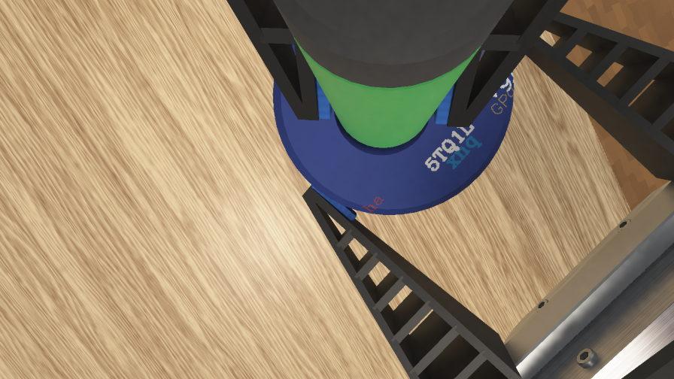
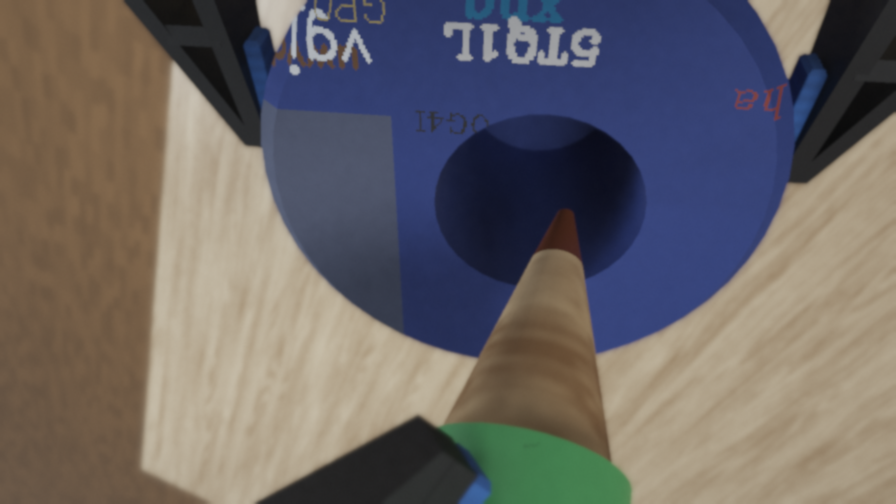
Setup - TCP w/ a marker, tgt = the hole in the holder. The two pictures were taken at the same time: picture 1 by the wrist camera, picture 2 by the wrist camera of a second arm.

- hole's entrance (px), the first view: (382, 106)
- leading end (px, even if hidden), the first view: (382, 122)
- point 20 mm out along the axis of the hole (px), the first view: (392, 113)
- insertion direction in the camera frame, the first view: [-0.01, -0.24, 0.97]
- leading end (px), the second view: (565, 214)
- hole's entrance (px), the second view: (537, 210)
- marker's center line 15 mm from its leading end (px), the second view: (545, 330)
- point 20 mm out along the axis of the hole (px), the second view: (534, 336)
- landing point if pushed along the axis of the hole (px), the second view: (565, 198)
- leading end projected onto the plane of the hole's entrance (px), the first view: (380, 120)

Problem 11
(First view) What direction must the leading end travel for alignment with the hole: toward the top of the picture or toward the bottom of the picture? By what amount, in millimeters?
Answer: up, 3 mm

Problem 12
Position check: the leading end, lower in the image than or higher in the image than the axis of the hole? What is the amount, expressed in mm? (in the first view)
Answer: lower, 3 mm

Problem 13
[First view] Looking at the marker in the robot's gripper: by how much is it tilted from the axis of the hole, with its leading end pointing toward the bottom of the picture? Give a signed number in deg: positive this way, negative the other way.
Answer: 14

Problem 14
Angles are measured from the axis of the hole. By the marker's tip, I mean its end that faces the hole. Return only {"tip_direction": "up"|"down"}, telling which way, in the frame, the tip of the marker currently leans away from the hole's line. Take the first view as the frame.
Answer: {"tip_direction": "down"}

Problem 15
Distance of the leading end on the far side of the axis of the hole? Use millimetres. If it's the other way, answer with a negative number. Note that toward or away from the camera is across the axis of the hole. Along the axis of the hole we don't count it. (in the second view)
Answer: -2

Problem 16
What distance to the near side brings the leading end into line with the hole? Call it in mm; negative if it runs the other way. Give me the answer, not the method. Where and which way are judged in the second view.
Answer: -2
